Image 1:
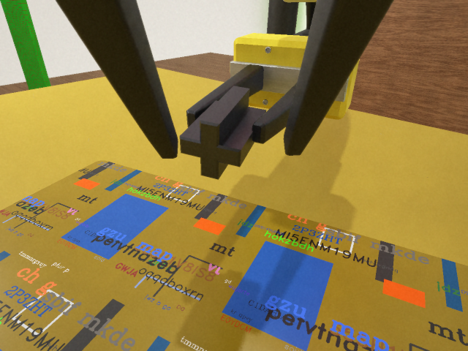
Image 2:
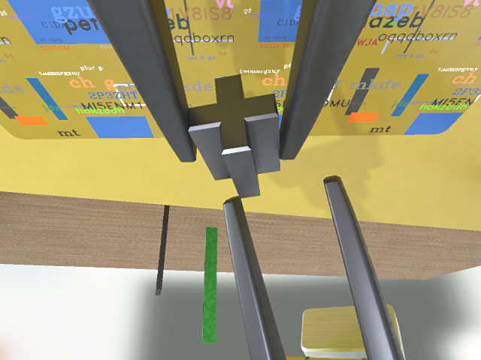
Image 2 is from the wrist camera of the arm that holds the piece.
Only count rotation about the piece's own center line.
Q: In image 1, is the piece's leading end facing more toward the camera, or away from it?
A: Toward
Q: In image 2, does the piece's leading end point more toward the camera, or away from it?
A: Away
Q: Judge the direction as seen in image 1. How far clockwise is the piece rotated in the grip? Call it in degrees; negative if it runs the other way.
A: 5
